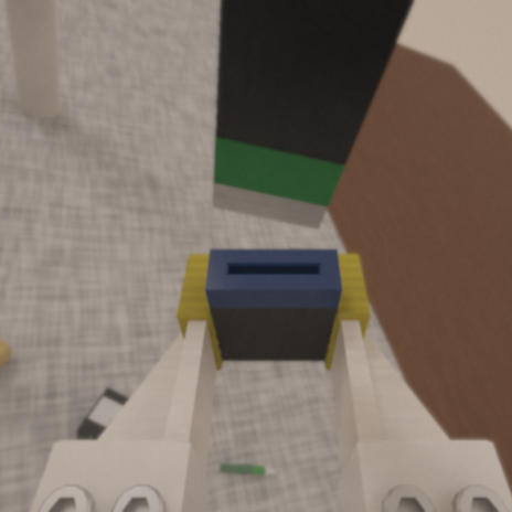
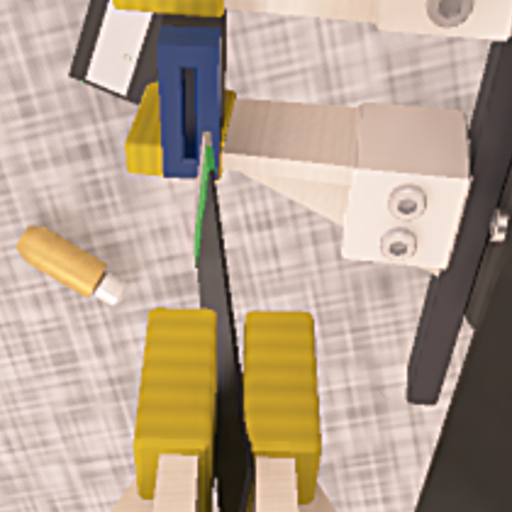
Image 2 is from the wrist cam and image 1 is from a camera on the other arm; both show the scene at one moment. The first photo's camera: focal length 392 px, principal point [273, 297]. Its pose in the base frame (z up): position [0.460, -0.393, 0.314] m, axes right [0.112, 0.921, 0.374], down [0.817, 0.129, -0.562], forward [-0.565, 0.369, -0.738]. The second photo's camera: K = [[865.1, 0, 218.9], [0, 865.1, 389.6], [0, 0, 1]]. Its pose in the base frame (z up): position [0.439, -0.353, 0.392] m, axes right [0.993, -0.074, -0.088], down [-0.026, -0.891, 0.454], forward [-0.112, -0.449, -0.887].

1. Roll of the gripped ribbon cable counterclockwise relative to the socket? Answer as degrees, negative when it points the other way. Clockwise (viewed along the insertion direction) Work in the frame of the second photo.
-7
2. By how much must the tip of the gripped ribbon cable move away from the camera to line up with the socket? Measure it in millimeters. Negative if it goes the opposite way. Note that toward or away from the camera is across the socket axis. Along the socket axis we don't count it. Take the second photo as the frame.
-0.6
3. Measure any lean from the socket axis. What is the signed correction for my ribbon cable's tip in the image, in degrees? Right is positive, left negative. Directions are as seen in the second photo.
6°
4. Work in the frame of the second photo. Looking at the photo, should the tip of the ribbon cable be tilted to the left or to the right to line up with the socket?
To the right.
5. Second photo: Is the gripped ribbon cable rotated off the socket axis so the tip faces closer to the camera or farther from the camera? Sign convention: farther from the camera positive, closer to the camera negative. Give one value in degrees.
10
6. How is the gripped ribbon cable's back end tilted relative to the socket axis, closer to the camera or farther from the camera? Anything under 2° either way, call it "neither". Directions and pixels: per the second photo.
Closer
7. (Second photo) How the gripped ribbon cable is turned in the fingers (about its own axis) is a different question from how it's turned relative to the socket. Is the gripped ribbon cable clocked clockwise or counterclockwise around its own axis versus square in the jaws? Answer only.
Clockwise
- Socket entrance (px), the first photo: [273, 268]
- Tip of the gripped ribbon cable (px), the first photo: [266, 215]
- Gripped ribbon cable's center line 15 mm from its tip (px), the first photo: [291, 103]
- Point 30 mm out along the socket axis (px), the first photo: [273, 51]
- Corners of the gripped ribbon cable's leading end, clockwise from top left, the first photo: [213, 202], [319, 224], [318, 229], [212, 207]
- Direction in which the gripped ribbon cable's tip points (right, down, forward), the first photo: [-0.16, 0.46, 0.87]
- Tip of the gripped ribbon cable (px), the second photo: [200, 180]
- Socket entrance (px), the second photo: [189, 116]
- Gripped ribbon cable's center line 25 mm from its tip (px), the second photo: [212, 292]
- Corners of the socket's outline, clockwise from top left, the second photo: [181, 68], [194, 69], [196, 161], [183, 160]
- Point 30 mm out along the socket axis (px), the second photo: [168, 265]
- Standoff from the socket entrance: 13.0 mm
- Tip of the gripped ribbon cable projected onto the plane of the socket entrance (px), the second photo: [207, 123]
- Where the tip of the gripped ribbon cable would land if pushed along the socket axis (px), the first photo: [267, 281]
